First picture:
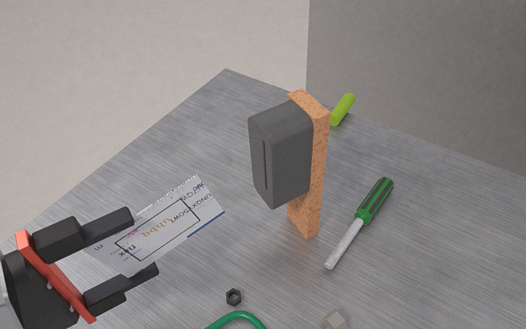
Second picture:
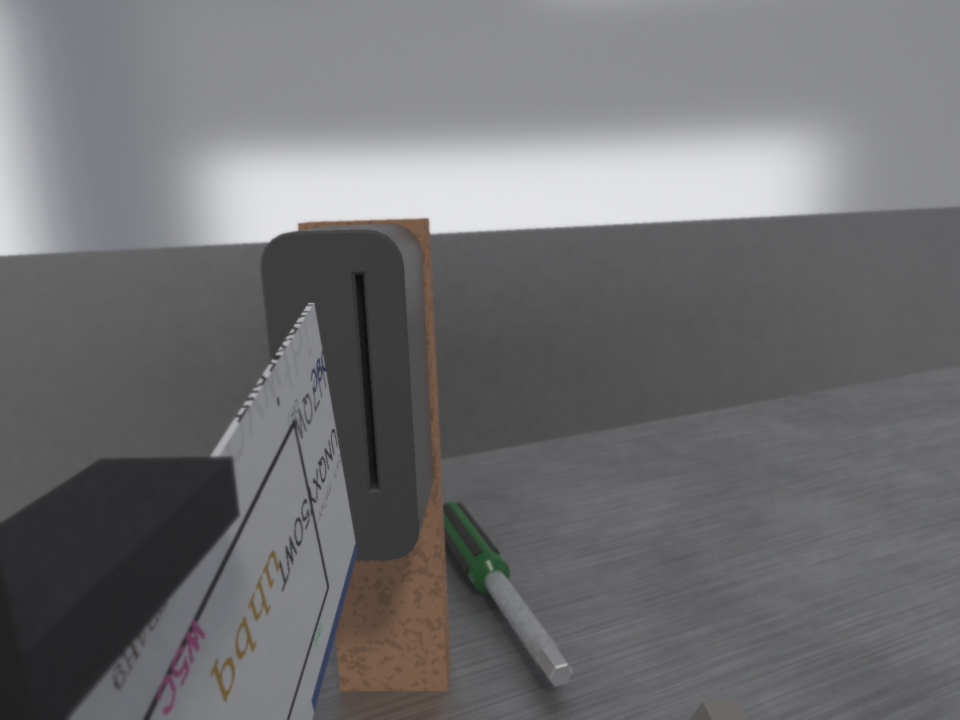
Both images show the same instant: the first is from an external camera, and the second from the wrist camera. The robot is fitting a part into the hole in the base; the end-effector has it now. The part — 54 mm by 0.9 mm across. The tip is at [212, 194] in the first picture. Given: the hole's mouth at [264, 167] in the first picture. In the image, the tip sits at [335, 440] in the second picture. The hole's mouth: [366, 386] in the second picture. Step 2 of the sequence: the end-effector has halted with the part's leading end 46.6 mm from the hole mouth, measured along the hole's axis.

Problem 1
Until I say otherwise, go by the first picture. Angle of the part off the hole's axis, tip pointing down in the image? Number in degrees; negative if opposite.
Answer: -9
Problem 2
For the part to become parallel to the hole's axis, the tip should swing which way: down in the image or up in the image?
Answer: Down
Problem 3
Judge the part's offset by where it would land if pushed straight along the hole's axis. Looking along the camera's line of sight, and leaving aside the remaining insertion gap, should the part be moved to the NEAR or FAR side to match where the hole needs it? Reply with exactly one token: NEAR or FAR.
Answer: FAR
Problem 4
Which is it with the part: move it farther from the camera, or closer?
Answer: Move it farther from the camera, 4.9 mm.
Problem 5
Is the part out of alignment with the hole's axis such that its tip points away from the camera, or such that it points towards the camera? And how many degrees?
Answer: Towards, 12°
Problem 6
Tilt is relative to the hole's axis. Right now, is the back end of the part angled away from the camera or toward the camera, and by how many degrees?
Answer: Away from the camera, 12 degrees
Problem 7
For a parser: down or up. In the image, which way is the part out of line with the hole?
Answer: down
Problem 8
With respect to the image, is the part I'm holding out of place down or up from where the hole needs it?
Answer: down
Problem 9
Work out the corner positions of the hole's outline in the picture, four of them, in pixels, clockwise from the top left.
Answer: [262, 140], [264, 142], [266, 190], [265, 189]
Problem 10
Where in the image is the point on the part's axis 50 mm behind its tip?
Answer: [152, 235]
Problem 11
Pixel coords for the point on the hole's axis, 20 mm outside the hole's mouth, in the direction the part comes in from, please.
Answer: [242, 178]
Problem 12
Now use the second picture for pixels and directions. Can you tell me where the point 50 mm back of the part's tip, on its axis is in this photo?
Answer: [238, 692]
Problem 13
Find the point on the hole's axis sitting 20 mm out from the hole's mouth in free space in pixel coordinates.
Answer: [348, 411]
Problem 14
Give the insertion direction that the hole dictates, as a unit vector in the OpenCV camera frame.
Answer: [0.03, -0.23, 0.97]
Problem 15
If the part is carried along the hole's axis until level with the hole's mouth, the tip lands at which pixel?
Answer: [382, 374]
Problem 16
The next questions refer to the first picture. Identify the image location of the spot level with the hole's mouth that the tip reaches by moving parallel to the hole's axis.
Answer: [267, 168]
